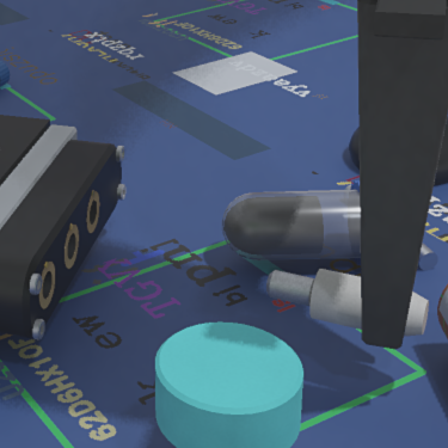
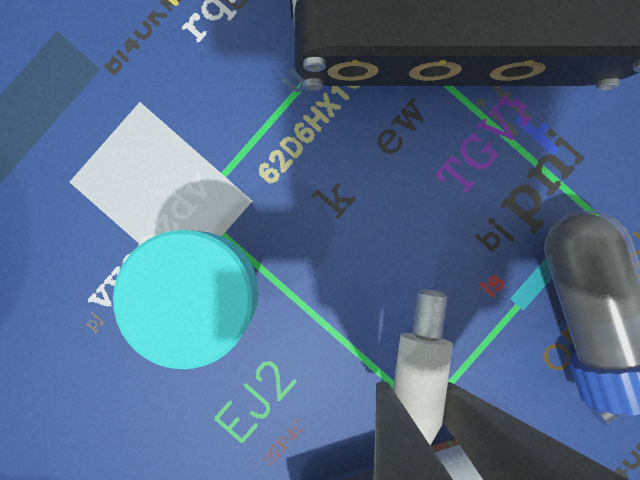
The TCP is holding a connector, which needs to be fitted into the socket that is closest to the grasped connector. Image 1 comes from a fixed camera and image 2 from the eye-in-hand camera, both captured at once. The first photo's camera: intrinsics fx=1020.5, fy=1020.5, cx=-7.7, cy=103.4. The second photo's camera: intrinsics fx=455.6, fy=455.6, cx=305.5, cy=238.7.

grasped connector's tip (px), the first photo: (269, 282)
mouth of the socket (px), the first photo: (71, 246)
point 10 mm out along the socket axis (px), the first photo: (101, 250)
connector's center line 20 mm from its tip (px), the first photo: (337, 298)
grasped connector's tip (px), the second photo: (433, 290)
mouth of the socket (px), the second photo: (434, 71)
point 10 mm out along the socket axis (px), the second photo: (434, 107)
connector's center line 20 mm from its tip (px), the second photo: (423, 359)
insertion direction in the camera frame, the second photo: [0.00, -1.00, 0.00]
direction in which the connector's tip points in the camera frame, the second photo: [0.14, -0.99, 0.01]
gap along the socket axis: 62.0 mm
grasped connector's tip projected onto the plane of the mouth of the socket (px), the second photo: (433, 74)
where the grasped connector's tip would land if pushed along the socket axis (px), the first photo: (72, 253)
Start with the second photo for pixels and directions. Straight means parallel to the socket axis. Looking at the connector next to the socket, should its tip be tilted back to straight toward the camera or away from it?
Its tip should be tilted back toward the camera.
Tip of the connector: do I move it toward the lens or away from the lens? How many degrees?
Toward the lens, 2.5°
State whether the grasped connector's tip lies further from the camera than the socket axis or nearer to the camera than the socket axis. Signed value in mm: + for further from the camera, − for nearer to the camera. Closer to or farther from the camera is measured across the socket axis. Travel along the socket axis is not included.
2.6
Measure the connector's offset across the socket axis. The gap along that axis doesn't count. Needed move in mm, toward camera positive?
2.6 mm
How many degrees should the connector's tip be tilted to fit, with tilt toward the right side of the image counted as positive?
-7.5°
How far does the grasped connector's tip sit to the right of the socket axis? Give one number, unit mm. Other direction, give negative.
-0.5
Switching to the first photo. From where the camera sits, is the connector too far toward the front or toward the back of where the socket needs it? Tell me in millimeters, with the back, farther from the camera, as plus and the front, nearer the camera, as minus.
+1.6 mm
